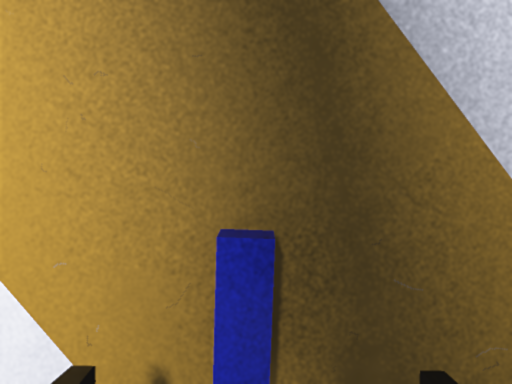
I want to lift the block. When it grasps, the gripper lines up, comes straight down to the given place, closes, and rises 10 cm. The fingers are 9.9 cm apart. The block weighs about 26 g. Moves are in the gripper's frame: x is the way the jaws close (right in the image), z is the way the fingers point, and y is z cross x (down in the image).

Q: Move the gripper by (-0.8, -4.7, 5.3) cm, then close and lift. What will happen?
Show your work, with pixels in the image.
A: Open fingertips: (122, 202) and (357, 205)
Their height above the table: 1.2 cm
Way in: clear.
Between the pads: nothing. They close 1.0 cm to the side of it.
Answer: The fingers miss it, and close on air.

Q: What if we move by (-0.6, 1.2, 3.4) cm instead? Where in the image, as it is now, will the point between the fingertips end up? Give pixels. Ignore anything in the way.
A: (242, 359)

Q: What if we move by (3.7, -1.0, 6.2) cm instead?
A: (340, 284)
